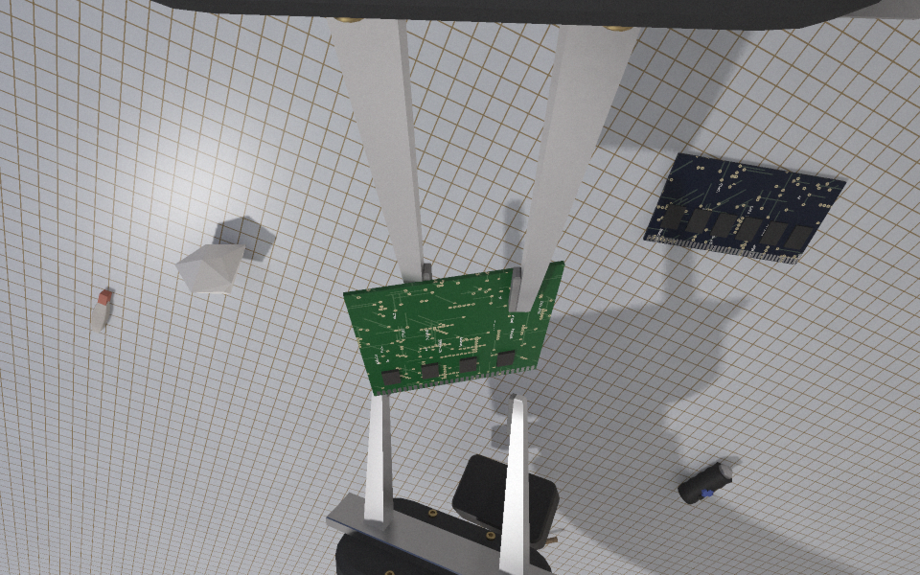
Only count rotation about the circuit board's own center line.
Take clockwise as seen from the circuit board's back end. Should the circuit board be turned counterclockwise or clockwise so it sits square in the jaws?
clockwise
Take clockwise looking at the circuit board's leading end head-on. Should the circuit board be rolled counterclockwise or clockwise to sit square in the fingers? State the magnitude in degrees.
counterclockwise, 13 degrees
